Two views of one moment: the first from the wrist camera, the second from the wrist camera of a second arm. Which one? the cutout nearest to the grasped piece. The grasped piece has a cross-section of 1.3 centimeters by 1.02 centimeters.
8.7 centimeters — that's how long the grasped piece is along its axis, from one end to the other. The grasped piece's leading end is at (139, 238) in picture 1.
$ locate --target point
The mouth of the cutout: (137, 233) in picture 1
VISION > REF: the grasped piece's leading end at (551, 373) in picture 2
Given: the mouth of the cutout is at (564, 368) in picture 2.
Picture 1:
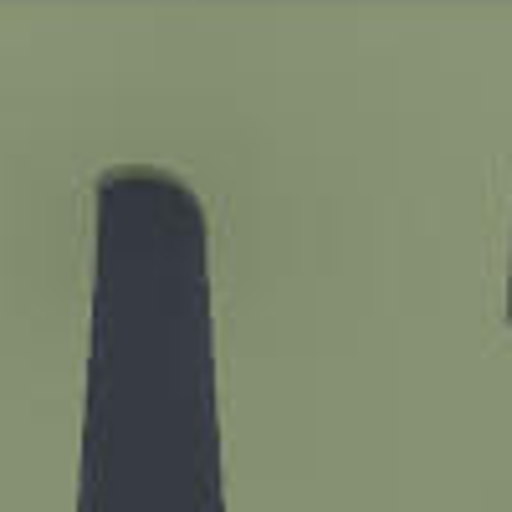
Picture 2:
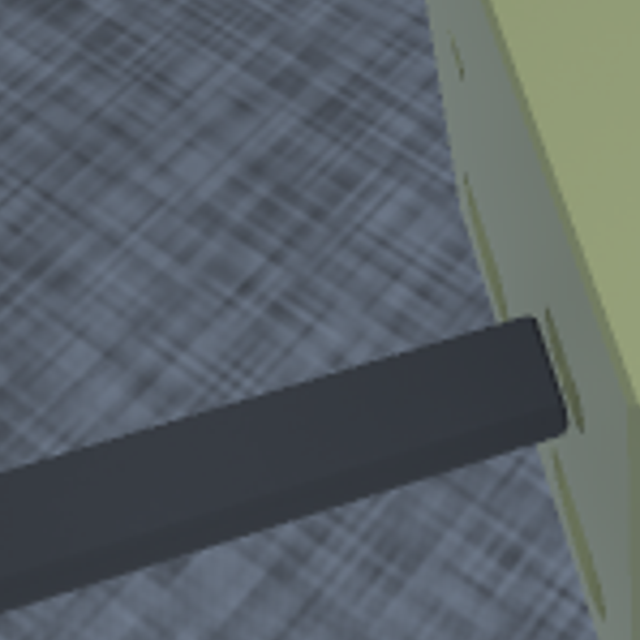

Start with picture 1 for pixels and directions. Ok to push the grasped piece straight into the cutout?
Yes. It's lined up and straight, so push it straight in.
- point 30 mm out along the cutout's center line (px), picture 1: (134, 354)
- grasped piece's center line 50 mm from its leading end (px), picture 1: (135, 466)
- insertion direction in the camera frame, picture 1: [0.00, -0.49, 0.87]
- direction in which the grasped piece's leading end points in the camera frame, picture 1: [0.00, -0.49, 0.87]
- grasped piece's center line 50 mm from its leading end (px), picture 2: (55, 526)
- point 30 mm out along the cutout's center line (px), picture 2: (275, 456)
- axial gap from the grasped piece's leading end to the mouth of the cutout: 1.4 mm
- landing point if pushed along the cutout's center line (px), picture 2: (564, 369)
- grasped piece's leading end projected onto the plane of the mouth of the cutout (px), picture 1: (139, 233)
